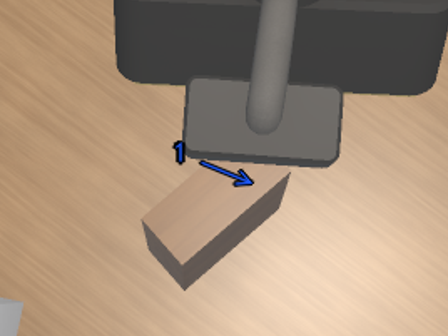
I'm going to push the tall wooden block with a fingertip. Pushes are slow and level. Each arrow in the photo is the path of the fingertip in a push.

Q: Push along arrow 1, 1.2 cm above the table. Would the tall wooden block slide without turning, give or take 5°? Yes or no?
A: No

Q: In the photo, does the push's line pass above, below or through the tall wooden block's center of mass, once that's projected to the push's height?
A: Above it

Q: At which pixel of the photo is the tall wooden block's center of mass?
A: [215, 213]

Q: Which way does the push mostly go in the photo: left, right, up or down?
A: right
